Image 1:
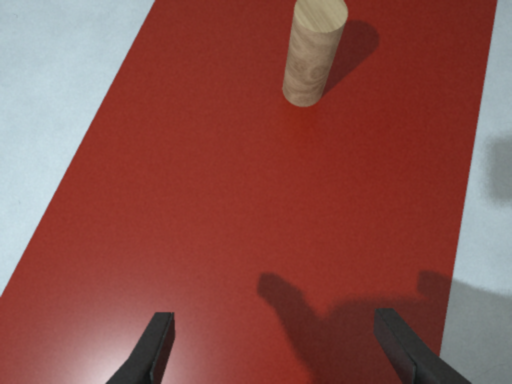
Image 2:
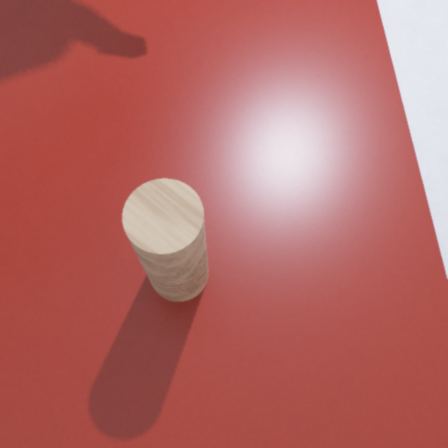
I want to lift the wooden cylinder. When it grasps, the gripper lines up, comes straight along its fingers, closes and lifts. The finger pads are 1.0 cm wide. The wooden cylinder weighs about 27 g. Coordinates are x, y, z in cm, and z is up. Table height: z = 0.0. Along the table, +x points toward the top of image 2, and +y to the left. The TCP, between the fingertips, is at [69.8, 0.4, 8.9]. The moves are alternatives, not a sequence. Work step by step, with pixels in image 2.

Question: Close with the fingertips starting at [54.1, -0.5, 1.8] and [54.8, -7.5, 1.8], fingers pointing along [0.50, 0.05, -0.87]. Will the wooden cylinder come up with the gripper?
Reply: Open fingertips: [115, 270] and [275, 255]
Their height above the table: 1.8 cm
Way in: clear.
The fingers overlap it by 3.3 cm from their tips.
Width at the pads: 2.7 cm
Once gripped, the pads press on it head-on.
Weight: about 27 g
Center of mass: [172, 248]
The pads can hold that.
Answer: Yes

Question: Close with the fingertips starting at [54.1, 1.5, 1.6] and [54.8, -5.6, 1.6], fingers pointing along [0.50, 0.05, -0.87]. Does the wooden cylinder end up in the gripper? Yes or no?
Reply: Open fingertips: [72, 270] and [232, 256]
Their height above the table: 1.6 cm
Way in: clear.
The fingers overlap it by 3.8 cm from their tips.
Width at the pads: 2.7 cm
Once gripped, the pads press on it head-on.
Weight: about 27 g
Center of mass: [172, 248]
The pads can hold that.
Answer: Yes

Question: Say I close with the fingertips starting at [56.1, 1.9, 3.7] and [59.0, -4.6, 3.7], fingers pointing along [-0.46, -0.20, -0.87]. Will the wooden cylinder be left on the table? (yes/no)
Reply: Open fingertips: [54, 212] and [209, 152]
Their height above the table: 3.7 cm
Way in: clear.
Between the pads: nothing. They close 1.9 cm to the side of it.
Answer: yes

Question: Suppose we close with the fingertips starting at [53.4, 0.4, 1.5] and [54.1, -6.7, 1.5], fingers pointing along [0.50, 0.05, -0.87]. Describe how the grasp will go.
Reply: Open fingertips: [96, 286] and [256, 271]
Their height above the table: 1.5 cm
Way in: clear.
The fingers overlap it by 2.2 cm from their tips.
Width at the pads: 2.6 cm
Once gripped, the pads press on it about 10° from head-on.
Weight: about 27 g
Center of mass: [172, 248]
The pads can hold that.
Answer: It's held firmly, and lifts cleanly.

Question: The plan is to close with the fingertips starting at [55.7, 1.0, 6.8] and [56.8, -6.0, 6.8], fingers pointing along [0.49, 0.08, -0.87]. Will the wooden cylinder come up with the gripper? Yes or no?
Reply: Open fingertips: [51, 189] and [246, 163]
Their height above the table: 6.8 cm
Way in: clear.
The fingers overlap it by 0.8 cm from their tips.
They only catch its edge, so the first finger pushes it aside.
Answer: No
